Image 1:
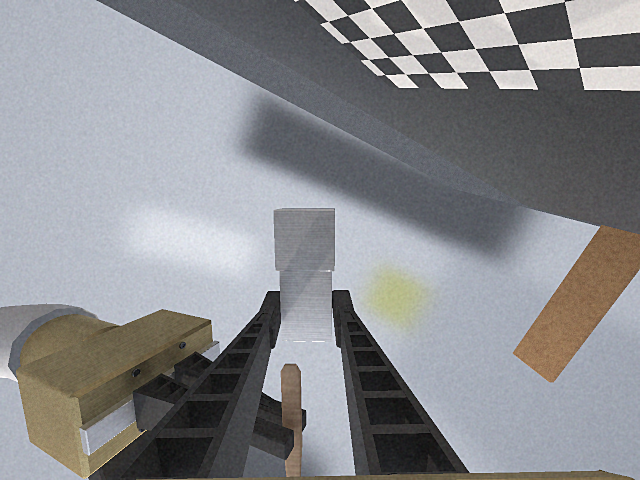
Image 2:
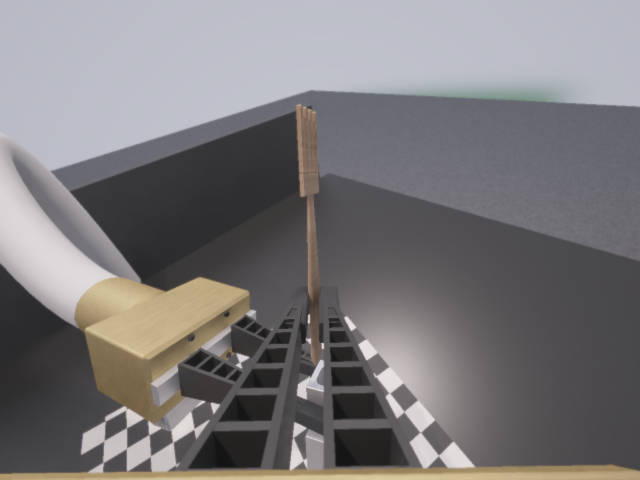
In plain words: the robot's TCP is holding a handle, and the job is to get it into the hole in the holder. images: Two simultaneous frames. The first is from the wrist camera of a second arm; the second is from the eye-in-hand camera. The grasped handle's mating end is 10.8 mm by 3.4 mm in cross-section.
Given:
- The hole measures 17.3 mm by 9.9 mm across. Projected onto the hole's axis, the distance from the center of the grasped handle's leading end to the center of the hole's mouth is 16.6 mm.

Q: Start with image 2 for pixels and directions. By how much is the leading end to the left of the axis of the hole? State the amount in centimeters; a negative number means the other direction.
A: 0.53
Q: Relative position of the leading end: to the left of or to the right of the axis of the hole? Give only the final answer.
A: left
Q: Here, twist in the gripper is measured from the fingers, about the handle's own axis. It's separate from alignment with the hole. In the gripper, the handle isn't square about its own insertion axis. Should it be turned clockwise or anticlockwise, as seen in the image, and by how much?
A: anticlockwise, 20°
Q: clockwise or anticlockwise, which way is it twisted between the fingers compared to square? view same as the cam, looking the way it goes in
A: clockwise
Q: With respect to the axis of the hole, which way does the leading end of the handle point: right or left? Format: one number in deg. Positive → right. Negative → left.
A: 0
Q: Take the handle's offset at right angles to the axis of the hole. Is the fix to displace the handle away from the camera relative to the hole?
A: Yes
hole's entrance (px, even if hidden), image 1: (308, 333)
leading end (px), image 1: (290, 364)
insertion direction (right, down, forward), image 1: [-0.01, -0.99, -0.15]
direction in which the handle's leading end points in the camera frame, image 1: [-0.01, -0.99, -0.15]
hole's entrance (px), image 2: (326, 375)
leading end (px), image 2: (317, 361)
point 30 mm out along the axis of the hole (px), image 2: (325, 332)
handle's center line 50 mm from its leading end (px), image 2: (313, 280)
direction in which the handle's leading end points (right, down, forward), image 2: [0.03, 0.97, 0.25]
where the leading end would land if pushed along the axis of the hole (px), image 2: (318, 385)
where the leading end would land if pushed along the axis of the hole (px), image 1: (289, 334)
